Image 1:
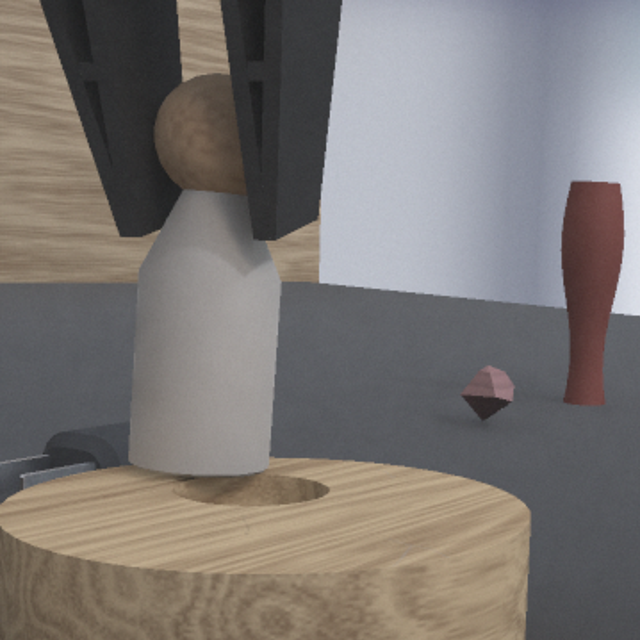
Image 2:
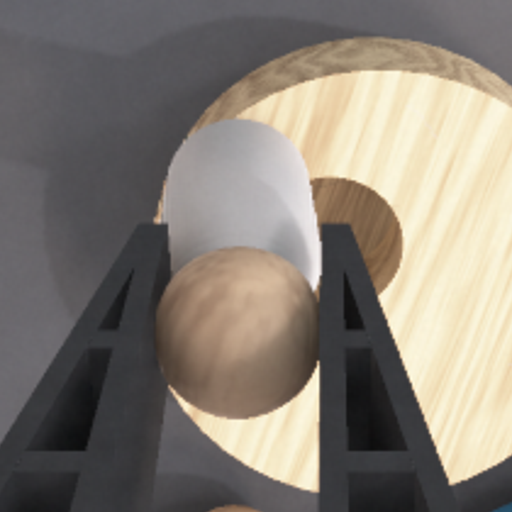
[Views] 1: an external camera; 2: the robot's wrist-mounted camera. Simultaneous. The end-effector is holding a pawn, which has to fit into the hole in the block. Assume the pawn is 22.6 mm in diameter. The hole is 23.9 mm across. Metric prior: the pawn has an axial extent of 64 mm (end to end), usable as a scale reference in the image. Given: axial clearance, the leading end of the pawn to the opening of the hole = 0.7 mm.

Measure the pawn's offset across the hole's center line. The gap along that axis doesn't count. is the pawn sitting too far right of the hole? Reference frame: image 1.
no
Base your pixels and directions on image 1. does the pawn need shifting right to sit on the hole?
yes
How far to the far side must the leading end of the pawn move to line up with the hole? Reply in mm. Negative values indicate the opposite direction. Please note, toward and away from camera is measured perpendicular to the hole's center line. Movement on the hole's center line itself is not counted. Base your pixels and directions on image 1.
-16.1
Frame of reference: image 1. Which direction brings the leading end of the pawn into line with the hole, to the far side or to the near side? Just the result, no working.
Near side
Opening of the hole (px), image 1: (252, 489)
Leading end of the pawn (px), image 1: (199, 465)
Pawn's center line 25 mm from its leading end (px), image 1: (208, 315)
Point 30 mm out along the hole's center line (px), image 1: (255, 297)
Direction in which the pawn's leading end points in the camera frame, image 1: [-0.09, 0.99, 0.12]
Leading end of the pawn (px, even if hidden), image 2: (238, 186)
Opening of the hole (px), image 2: (329, 246)
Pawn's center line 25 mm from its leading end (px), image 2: (238, 243)
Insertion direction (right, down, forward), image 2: [-0.03, -0.28, 0.96]
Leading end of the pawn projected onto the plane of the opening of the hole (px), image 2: (238, 184)
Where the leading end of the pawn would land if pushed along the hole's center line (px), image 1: (199, 469)
